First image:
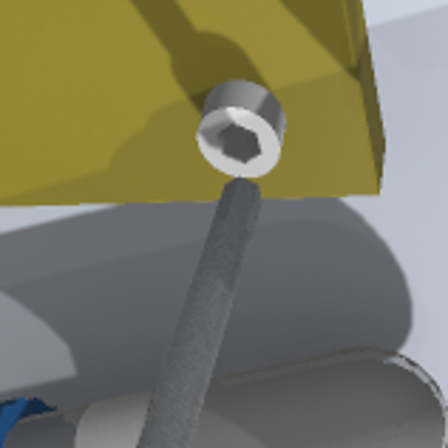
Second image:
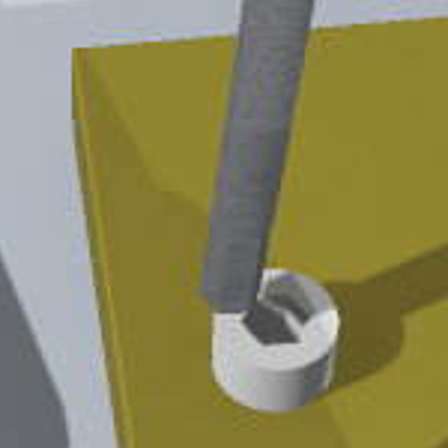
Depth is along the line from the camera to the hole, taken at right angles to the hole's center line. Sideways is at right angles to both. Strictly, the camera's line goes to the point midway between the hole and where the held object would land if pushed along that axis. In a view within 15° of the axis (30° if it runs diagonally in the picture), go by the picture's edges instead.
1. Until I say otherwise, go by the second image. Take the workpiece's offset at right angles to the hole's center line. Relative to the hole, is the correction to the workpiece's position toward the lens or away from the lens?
Away from the lens
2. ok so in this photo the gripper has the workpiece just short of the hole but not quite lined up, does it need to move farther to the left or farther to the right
farther to the right
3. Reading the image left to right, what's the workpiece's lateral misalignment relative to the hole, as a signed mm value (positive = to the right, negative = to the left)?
-4.0 mm
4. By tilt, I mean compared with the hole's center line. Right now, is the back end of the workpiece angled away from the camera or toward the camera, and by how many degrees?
Away from the camera, 2 degrees
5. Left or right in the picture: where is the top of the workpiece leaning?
Right
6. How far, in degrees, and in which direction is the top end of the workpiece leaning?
4° to the right
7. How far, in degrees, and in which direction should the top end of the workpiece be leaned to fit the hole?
4° to the left
